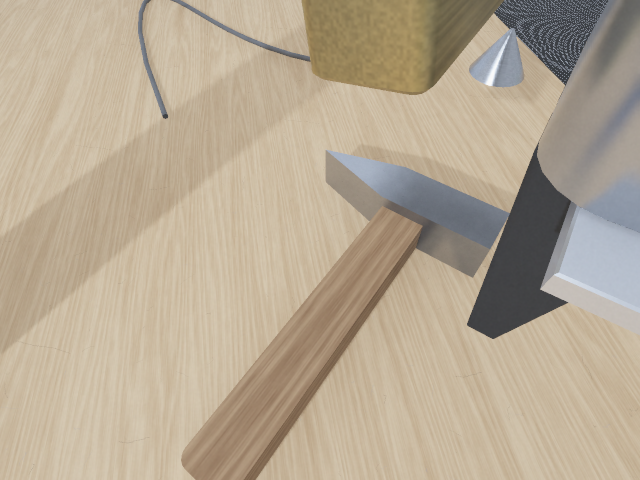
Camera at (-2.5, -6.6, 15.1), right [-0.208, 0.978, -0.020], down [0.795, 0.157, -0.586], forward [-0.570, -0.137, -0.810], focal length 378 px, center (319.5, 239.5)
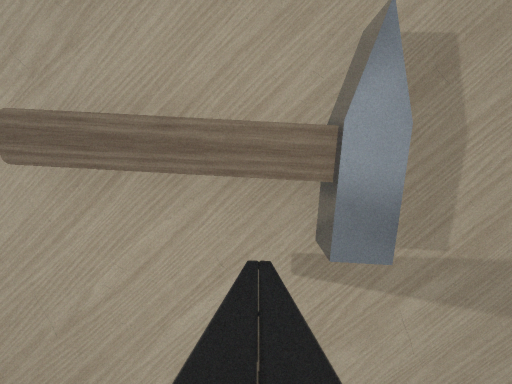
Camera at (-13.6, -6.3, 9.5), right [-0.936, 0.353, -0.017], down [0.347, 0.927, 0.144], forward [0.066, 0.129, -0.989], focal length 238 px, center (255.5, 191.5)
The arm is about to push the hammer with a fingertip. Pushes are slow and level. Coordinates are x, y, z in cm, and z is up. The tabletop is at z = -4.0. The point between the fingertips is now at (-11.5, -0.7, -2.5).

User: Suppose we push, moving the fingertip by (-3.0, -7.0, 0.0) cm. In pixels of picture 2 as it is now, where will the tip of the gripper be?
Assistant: (266, 125)

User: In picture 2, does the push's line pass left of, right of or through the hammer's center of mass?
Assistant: Left of it

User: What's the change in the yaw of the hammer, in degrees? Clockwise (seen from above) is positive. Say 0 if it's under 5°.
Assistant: 31
